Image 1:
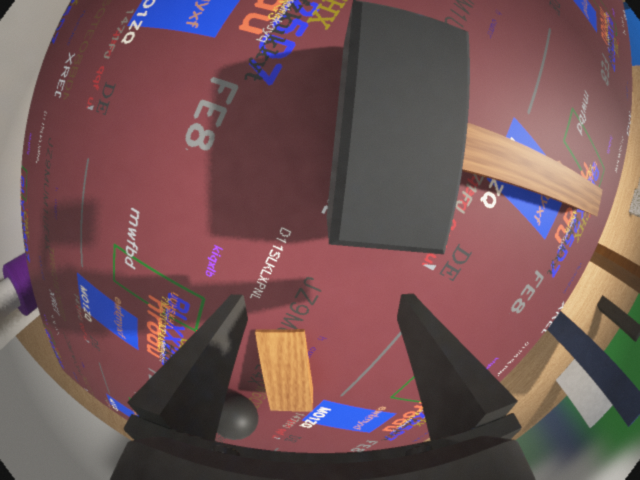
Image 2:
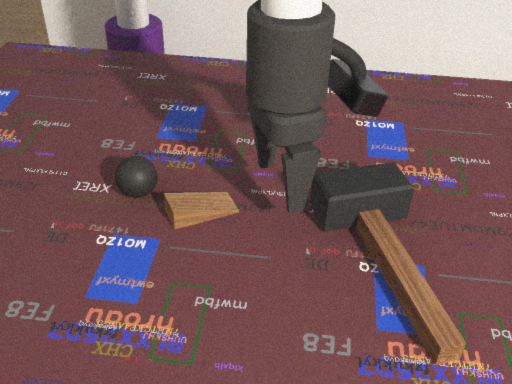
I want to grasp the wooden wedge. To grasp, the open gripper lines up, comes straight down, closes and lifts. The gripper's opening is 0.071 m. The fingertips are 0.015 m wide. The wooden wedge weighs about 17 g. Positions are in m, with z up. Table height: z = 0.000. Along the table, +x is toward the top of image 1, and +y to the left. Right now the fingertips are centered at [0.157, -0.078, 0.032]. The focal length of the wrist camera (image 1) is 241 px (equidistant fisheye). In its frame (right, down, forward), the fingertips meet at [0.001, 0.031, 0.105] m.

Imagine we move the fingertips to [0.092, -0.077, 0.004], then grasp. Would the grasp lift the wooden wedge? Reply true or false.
false

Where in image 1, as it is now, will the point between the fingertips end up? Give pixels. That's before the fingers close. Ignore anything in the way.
[320, 358]

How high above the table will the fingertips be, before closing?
0.004 m
